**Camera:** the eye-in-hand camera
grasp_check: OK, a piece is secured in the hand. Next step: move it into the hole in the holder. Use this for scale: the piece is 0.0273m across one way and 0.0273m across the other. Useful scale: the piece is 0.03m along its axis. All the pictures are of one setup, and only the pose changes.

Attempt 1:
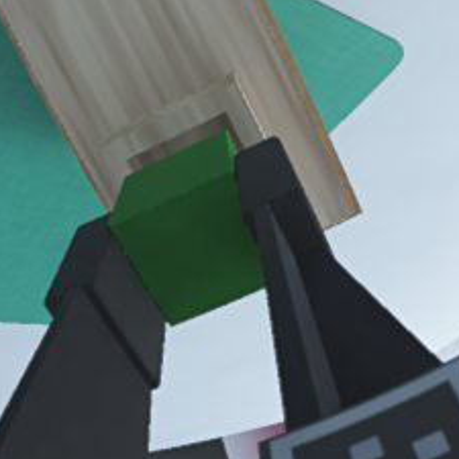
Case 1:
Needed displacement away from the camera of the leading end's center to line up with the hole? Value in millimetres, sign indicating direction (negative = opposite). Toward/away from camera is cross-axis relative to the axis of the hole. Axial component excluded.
0.0
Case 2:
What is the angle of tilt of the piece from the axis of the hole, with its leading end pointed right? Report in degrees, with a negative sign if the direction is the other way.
0
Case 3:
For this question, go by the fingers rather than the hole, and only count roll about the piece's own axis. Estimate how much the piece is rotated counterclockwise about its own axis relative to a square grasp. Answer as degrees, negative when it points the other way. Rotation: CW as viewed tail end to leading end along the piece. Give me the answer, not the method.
0
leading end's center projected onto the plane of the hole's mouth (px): [200, 184]
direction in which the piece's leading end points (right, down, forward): [0.02, -0.21, 0.98]

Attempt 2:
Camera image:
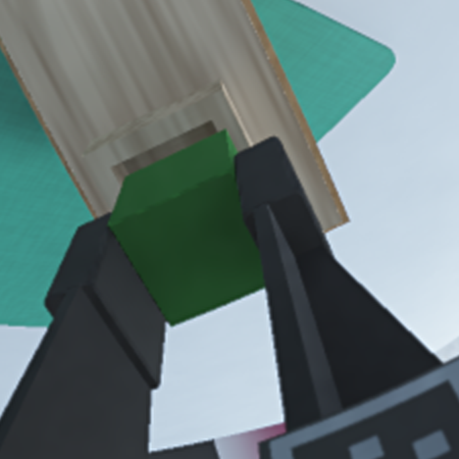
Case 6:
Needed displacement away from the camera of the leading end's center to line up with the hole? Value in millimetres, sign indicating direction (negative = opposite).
1.8
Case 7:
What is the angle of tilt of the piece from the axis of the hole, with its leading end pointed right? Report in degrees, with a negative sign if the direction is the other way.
0
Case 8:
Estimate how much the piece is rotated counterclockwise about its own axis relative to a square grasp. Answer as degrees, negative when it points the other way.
0
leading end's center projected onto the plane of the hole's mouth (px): [199, 186]
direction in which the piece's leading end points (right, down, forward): [0.02, -0.21, 0.98]

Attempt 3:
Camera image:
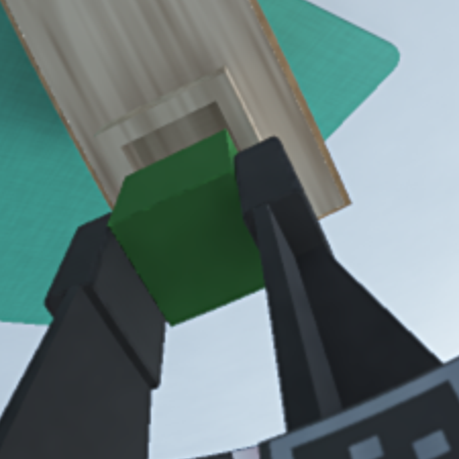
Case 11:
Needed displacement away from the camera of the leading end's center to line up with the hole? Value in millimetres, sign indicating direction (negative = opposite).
-1.2
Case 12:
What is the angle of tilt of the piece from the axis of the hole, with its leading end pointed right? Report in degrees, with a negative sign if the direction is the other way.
-2
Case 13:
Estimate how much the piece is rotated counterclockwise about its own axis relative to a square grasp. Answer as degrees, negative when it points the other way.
0
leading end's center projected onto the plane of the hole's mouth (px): [202, 175]
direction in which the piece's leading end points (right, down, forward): [0.02, -0.21, 0.98]

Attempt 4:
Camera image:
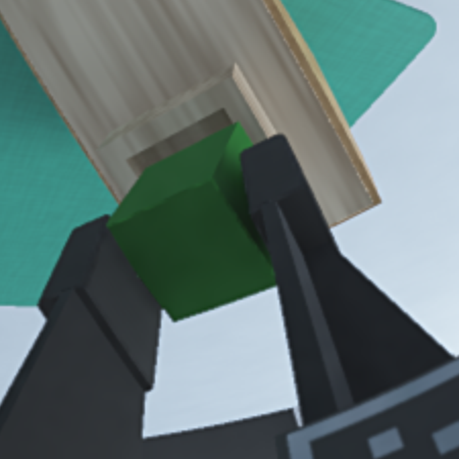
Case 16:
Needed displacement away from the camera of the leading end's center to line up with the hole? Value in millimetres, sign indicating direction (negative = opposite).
2.3
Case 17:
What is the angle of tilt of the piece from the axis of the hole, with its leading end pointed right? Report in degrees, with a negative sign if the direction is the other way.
6
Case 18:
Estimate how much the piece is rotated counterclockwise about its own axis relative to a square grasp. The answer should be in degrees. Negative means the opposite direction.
5
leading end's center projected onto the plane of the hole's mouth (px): [222, 177]
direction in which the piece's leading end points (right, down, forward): [0.25, -0.32, 0.91]

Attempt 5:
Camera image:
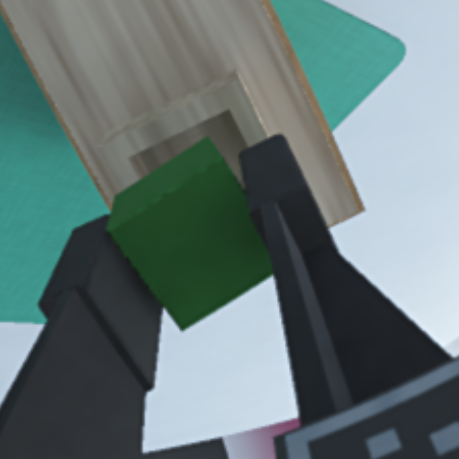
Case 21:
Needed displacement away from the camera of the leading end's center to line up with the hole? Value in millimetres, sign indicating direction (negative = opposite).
-3.7
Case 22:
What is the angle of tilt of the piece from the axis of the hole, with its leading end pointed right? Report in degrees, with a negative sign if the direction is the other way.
-5
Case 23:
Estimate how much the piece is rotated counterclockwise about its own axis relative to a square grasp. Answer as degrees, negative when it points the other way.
6
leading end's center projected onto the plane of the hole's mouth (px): [191, 194]
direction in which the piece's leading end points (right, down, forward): [-0.07, -0.07, 0.99]

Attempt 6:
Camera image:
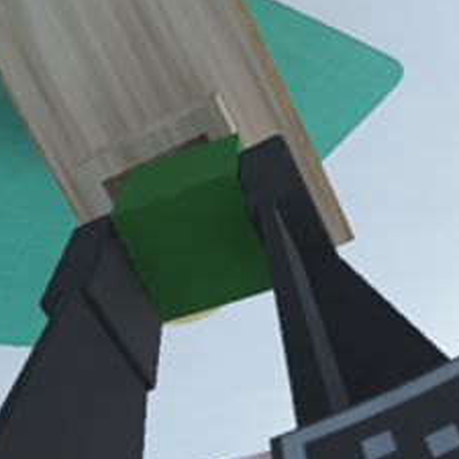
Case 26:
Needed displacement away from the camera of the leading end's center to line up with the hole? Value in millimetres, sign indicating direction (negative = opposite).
3.4
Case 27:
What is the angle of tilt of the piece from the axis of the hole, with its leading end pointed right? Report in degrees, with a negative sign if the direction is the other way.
3
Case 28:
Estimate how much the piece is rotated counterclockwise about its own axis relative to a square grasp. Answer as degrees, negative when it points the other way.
-5
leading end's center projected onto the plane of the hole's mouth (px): [206, 198]
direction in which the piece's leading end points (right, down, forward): [0.08, -0.19, 0.98]

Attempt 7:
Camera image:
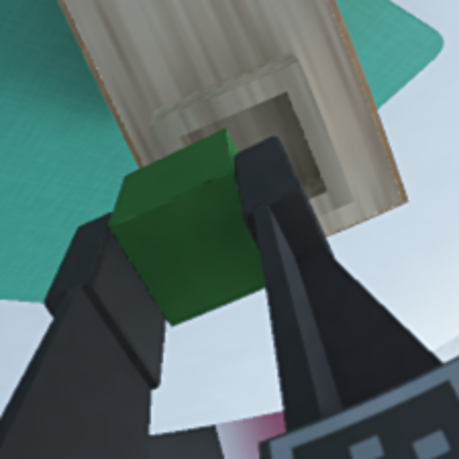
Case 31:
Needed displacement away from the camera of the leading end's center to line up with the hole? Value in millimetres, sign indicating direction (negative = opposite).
-4.9
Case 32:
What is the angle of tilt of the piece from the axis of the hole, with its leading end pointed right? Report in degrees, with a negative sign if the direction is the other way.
-1
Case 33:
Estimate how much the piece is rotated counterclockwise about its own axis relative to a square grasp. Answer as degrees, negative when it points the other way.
0
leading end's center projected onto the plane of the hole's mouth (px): [200, 186]
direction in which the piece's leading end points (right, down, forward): [0.01, -0.22, 0.98]
